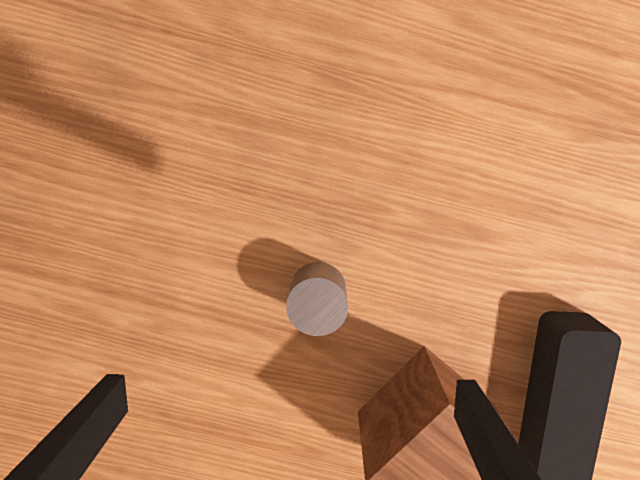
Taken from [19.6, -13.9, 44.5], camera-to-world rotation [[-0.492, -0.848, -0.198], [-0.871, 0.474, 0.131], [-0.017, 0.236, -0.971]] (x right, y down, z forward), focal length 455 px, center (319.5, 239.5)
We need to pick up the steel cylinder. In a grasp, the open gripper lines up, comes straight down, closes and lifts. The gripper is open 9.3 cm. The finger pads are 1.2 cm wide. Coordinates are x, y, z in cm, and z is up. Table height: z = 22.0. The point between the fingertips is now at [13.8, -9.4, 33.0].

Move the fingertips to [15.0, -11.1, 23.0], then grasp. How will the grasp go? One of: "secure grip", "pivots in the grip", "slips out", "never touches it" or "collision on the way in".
never touches it

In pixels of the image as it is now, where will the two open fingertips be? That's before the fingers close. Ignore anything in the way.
[229, 243] and [420, 245]
